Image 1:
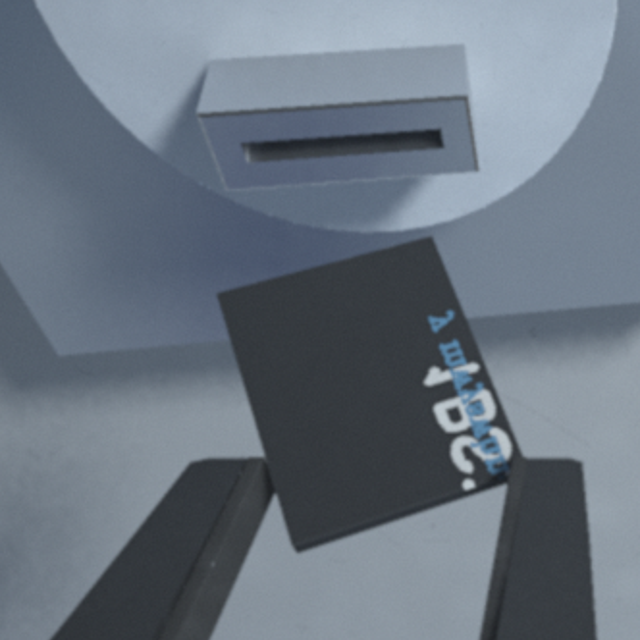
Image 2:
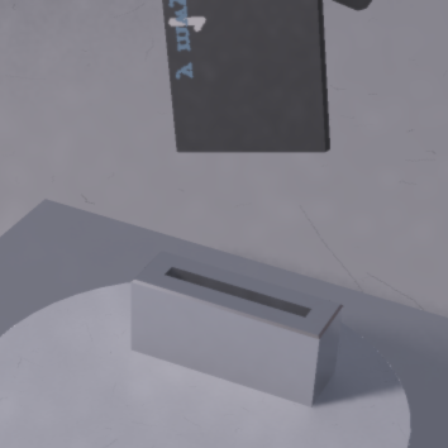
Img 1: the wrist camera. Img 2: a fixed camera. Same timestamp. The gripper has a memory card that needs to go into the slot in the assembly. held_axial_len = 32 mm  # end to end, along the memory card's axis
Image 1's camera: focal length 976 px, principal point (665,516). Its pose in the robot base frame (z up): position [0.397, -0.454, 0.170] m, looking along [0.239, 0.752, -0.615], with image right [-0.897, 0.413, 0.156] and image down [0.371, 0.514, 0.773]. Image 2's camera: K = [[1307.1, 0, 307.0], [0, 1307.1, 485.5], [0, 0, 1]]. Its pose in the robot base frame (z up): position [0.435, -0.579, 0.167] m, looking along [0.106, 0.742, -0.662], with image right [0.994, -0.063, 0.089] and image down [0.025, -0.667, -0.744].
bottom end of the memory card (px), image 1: (328,268)
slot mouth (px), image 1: (344,145)
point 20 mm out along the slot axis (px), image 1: (336,240)
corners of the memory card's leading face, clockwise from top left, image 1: (215,292), (431,234), (434,246), (222,303)
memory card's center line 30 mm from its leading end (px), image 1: (409,493)
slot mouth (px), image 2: (237,291)
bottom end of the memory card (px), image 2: (252,151)
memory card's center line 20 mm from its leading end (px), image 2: (241,8)
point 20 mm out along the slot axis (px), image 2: (244,179)
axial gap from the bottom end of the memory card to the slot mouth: 24.5 mm
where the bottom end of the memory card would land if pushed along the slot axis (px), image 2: (242,291)
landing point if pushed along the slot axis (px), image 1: (339,149)
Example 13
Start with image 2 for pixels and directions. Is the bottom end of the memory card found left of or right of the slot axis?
right
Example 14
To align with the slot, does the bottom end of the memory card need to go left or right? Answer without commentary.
left
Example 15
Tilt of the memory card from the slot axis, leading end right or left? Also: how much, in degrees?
right, 8°
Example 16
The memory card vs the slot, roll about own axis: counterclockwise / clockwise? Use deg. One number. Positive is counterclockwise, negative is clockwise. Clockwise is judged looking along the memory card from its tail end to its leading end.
0
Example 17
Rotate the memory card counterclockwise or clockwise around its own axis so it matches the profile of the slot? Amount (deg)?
0°
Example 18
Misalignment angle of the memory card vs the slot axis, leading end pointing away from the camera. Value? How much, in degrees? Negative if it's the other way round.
-19
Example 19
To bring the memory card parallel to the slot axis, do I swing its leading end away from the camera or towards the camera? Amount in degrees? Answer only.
away, 19°
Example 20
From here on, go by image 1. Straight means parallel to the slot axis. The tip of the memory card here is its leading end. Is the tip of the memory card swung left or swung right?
It's swung left.
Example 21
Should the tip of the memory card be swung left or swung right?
It should be swung right.
